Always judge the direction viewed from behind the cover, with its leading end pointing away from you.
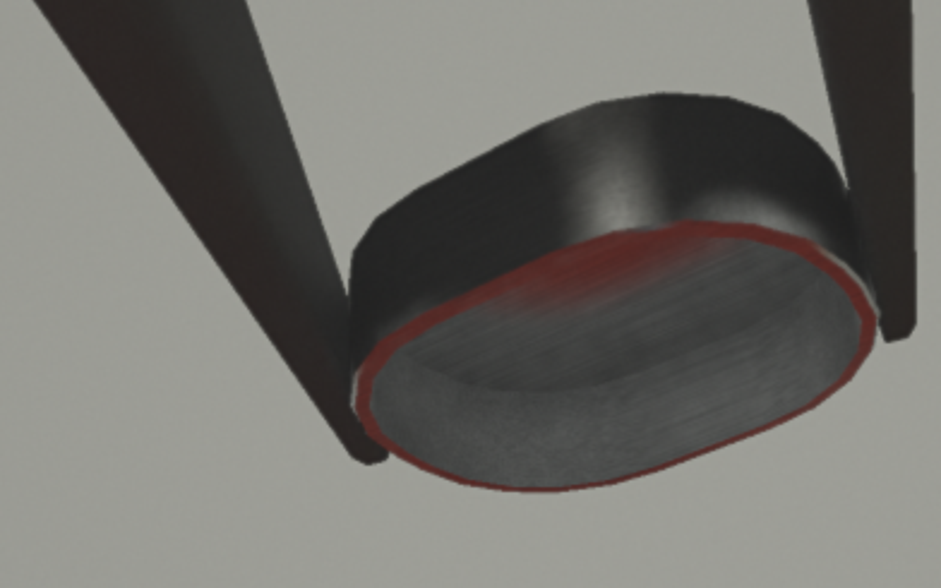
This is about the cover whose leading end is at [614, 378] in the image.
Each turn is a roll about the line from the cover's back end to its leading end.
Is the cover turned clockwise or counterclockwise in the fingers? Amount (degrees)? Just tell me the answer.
Clockwise, 18°
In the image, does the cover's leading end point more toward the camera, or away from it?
Toward
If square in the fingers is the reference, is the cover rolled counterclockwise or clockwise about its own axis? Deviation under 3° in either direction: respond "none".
Clockwise
